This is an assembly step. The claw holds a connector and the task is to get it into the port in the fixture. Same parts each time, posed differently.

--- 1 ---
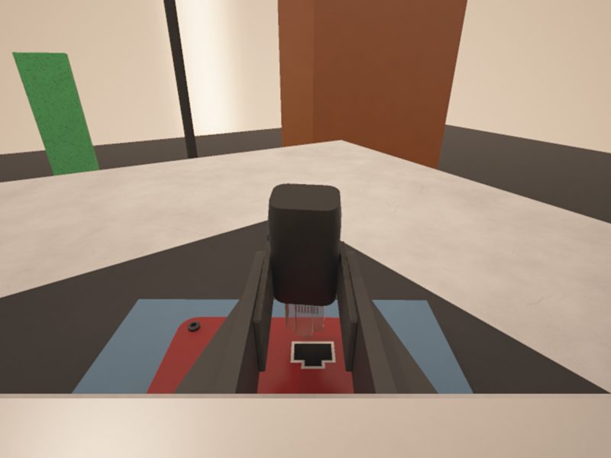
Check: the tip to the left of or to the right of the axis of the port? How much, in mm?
left, 2.4 mm

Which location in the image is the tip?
[305, 322]

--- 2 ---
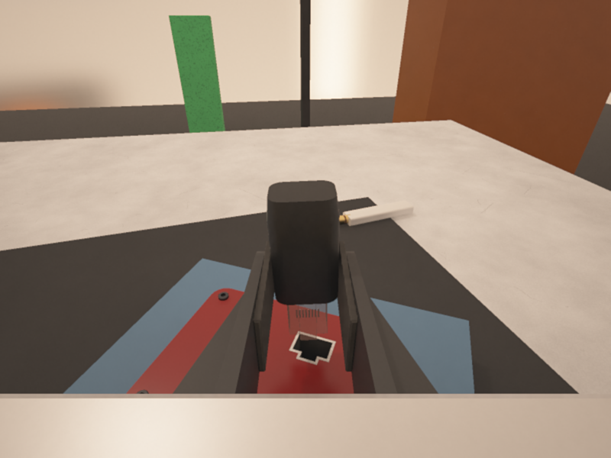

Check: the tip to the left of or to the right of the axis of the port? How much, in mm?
left, 1.6 mm

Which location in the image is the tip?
[308, 326]

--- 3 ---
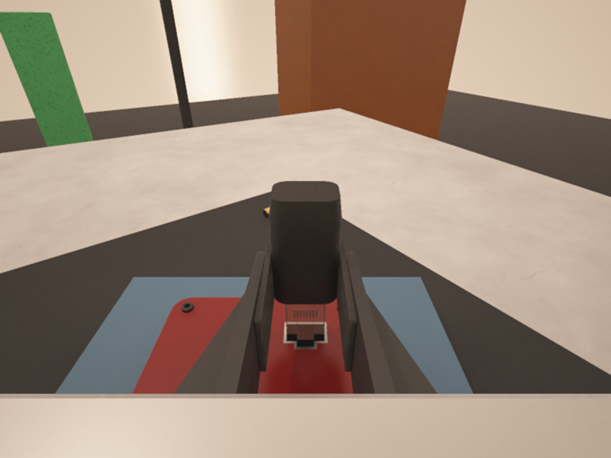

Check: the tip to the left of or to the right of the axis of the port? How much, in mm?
0.0 mm

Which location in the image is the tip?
[305, 326]

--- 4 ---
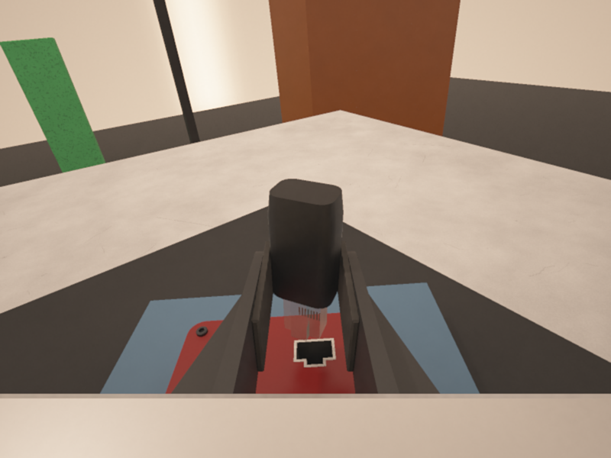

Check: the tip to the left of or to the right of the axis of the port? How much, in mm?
left, 2.0 mm

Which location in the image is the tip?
[305, 326]

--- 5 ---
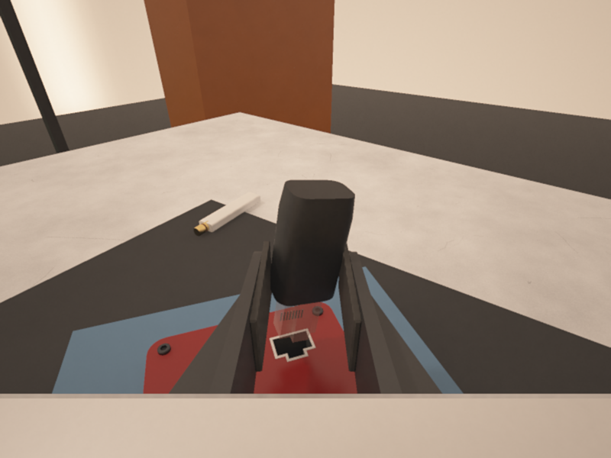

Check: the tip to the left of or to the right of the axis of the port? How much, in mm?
right, 0.8 mm

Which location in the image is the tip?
[294, 328]

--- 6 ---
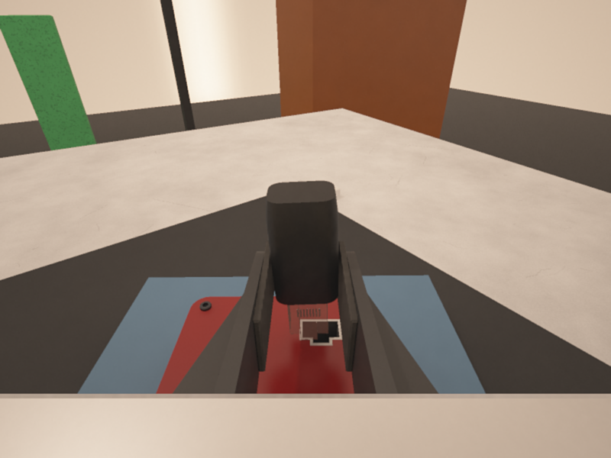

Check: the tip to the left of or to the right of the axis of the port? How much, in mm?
left, 3.7 mm

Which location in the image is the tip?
[309, 325]

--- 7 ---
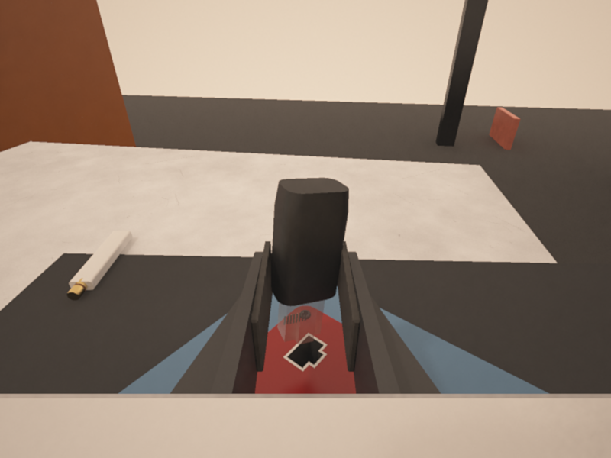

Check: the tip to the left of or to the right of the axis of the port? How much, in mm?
left, 2.3 mm

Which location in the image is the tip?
[298, 331]

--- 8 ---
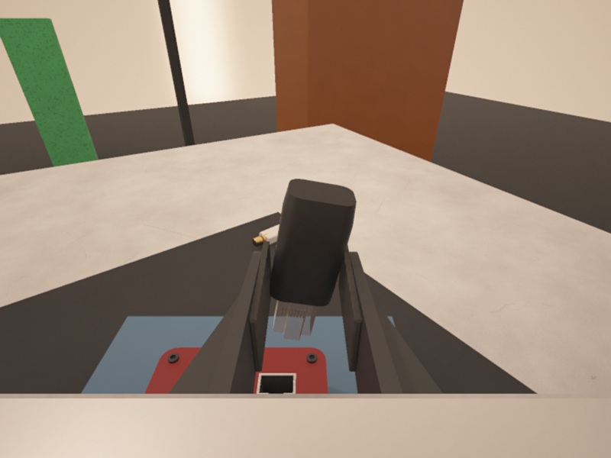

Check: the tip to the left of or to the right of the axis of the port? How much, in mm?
right, 6.1 mm

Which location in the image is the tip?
[291, 325]
